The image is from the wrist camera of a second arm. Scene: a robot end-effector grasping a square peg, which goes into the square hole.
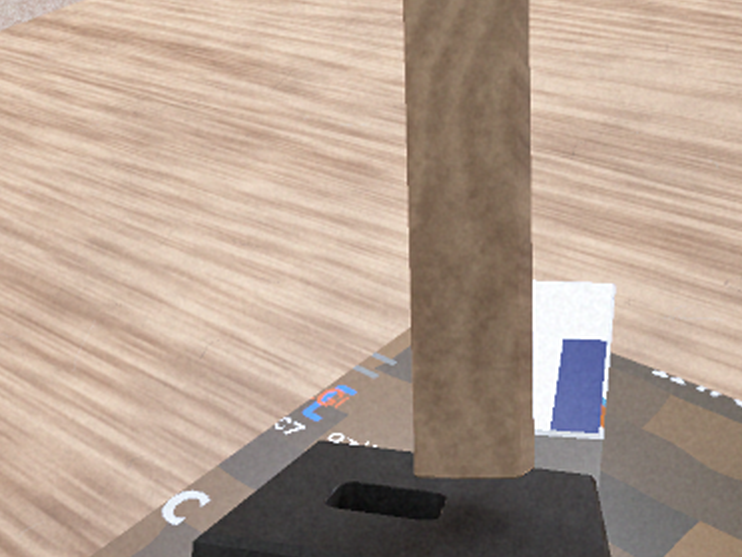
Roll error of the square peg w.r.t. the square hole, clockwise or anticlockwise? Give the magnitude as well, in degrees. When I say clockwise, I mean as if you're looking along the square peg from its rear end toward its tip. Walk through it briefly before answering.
Across its tip, its midline runs from [425, 472] to [528, 473]
Matched to the square hole, that would run from [423, 473] to [529, 472]
So it's rolled about 9° clockwise
Answer: clockwise, 9°
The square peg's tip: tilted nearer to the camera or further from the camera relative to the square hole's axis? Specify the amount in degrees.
nearer, 7°
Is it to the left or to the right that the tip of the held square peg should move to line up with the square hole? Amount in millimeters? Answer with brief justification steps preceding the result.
Tip at [475, 472], square hole at [387, 499]
Gap along the axis ≈ 3.3 mm
Pushed straight in, it lands at [472, 503]
Its miss has a component of 85.0 px to the right
Scale that way ≈ 9.87 px/mm
Offset = 85.0 / 9.87 = 8.6 mm
Answer: left, 8.6 mm
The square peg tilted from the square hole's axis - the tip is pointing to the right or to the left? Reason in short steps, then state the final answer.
Tip at [475, 472]
30 mm back along its center line: [470, 169]
If it were straight, that would be at [513, 165]
The difference has a component of 41.1 px to the left
At about 10.42 px/mm, that's 41.1 / 10.42 = 3.9 mm
Its rear end leans asin(3.9 / 30) = 7° that way, so its tip points to the right
Answer: right
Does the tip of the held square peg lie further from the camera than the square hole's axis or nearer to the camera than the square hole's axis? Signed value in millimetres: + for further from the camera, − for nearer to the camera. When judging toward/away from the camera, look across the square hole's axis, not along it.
+2.2
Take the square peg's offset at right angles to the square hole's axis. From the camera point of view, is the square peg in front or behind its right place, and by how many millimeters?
Behind, 2.2 mm
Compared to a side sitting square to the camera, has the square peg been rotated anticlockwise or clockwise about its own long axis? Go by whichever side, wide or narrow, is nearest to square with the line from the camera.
clockwise
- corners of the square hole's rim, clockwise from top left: [344, 479], [447, 493], [435, 522], [320, 505]
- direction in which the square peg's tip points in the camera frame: [0.03, 0.99, 0.10]
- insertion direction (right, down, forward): [-0.09, 0.97, 0.23]
